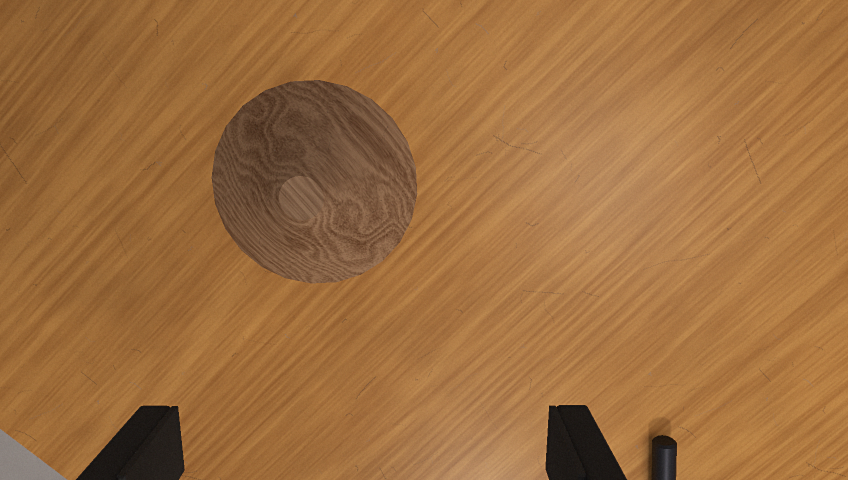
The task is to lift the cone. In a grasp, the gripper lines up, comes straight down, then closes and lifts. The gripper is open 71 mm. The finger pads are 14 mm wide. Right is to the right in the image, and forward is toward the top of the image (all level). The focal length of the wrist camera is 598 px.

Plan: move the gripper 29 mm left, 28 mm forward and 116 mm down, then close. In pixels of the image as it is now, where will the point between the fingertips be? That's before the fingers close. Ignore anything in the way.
(311, 195)

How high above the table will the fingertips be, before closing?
19 mm

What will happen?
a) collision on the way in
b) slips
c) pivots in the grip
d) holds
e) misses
b

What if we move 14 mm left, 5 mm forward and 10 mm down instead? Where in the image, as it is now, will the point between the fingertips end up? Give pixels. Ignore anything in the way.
(301, 390)

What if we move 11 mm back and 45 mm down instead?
(380, 379)
